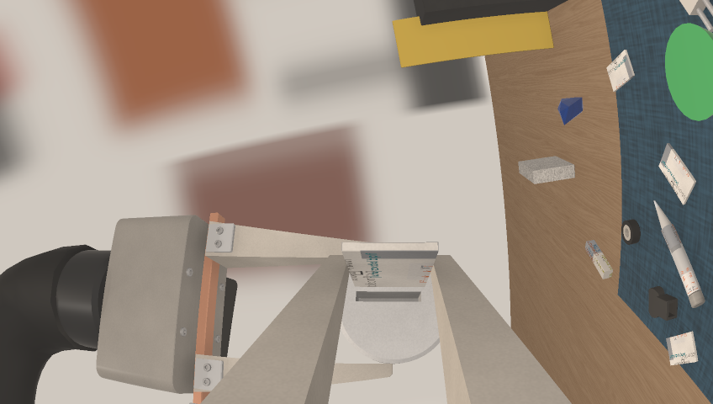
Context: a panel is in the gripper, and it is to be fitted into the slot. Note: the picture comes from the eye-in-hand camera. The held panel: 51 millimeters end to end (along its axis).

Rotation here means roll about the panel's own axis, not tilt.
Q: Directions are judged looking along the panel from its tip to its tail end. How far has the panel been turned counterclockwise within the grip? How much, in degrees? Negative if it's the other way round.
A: 0
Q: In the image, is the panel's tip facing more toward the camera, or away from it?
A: away
